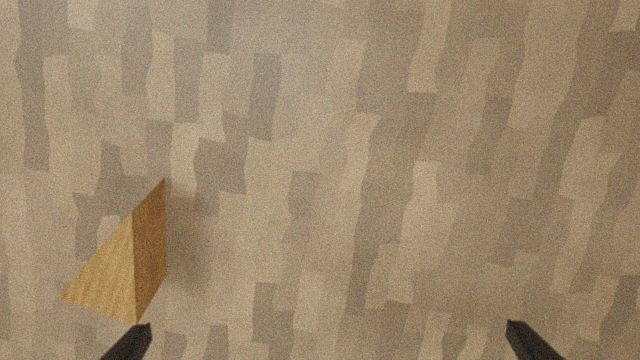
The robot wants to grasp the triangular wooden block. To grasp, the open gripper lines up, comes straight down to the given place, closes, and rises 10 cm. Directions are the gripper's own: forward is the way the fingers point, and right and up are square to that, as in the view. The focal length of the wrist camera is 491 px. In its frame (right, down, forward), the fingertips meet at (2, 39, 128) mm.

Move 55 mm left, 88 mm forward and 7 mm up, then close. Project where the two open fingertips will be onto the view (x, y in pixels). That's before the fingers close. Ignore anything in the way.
(89, 189) and (304, 186)

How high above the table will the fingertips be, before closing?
10 mm

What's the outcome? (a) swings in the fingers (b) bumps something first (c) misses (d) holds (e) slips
e
